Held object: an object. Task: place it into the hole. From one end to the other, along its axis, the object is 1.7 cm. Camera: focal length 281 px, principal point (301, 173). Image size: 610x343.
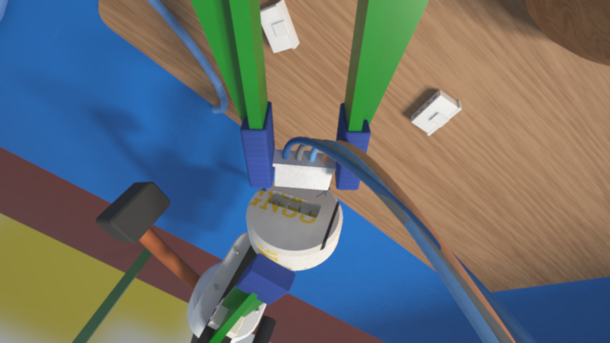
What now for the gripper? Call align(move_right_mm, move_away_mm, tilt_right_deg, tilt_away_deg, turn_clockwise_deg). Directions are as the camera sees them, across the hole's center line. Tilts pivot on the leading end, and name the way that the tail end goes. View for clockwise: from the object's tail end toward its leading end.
align(-3.0, -4.6, -3, 6, 19)
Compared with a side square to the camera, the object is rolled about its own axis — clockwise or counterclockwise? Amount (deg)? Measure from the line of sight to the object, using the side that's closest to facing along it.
5° counterclockwise
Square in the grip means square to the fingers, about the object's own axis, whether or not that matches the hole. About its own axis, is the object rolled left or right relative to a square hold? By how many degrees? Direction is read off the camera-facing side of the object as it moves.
0°
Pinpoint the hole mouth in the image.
(294, 203)
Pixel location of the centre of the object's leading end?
(301, 181)
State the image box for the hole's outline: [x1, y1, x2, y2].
[267, 190, 321, 218]
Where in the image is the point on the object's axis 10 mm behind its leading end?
(303, 169)
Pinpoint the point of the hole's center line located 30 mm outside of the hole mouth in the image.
(295, 162)
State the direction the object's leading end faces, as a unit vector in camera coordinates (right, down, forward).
[-0.09, 0.62, 0.78]
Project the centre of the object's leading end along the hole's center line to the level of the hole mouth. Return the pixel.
(300, 197)
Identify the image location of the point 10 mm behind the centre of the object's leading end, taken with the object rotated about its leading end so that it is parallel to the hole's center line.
(302, 167)
